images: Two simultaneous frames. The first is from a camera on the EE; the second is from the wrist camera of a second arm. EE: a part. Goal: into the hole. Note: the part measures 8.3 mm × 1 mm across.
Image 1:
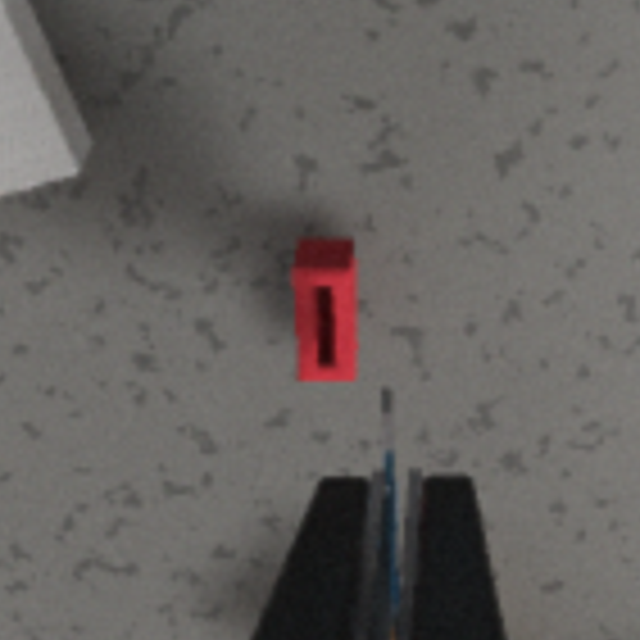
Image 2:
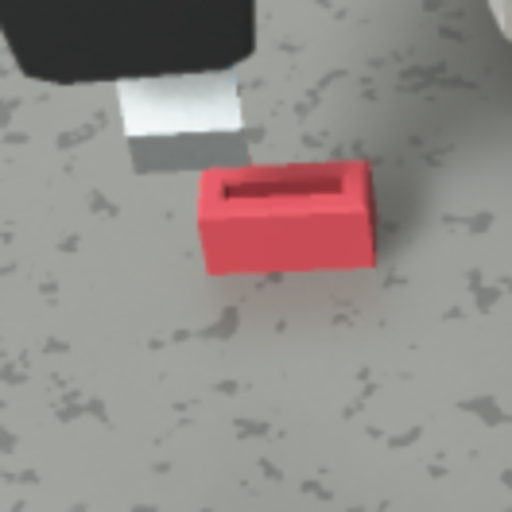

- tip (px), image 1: (388, 425)
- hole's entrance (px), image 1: (324, 328)
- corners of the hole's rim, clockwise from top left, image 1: (314, 288), (331, 288), (334, 367), (317, 367)
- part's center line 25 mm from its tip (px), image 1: (396, 610)
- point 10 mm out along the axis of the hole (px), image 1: (317, 387)
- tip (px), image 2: (192, 165)
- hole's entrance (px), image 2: (283, 185)
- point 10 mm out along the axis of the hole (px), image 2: (267, 87)
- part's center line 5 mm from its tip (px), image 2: (183, 117)
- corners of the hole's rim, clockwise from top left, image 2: (224, 181), (342, 175), (342, 190), (223, 196)
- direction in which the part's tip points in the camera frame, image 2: [0.09, 0.63, 0.77]
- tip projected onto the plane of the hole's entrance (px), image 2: (208, 248)
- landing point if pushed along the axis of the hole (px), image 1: (390, 374)
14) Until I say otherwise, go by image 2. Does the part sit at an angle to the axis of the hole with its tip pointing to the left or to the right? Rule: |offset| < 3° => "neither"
neither
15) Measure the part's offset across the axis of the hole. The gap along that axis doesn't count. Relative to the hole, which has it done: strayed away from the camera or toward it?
toward
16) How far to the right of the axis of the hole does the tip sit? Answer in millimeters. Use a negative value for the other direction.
-6.3
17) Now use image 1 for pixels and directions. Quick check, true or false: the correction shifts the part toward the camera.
True
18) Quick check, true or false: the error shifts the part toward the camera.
False
